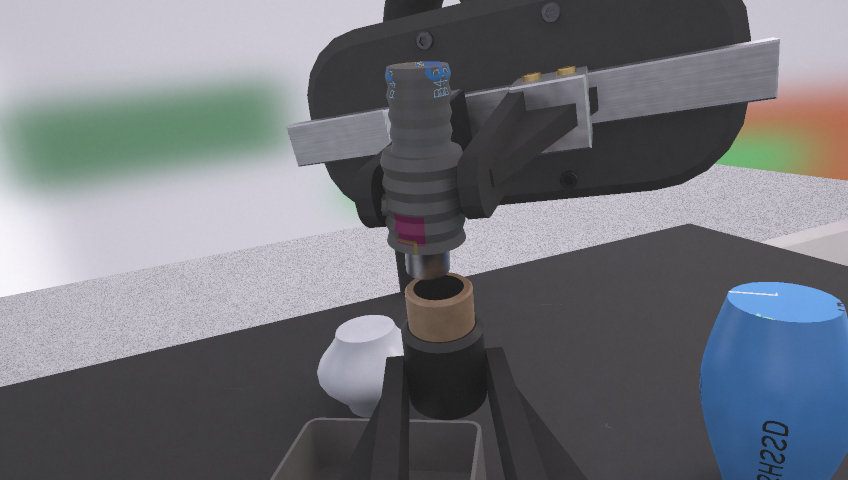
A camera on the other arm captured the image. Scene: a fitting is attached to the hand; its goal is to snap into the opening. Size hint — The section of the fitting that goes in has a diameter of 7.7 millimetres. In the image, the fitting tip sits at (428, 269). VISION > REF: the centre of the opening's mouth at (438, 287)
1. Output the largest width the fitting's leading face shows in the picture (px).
44

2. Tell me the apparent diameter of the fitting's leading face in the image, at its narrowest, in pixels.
21

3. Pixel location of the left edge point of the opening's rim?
(413, 289)

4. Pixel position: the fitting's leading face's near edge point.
(429, 280)

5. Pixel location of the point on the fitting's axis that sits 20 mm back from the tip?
(422, 157)

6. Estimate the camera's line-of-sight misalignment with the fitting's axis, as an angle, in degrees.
61.7

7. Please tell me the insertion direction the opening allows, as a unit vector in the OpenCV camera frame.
[0.09, 0.91, 0.41]

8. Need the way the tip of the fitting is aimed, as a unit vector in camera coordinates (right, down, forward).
[0.05, 0.91, 0.42]

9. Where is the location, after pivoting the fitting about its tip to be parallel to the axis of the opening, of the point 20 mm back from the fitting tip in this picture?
(417, 157)

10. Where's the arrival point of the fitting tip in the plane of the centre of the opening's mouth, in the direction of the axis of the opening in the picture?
(429, 282)

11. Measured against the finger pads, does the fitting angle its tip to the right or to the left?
left

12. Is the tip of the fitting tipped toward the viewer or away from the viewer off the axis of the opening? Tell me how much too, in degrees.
0.9° away

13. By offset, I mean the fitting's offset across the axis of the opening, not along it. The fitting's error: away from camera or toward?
Away from the camera.

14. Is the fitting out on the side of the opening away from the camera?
Yes

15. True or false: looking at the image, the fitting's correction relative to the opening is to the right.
True

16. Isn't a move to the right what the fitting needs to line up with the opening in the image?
Yes
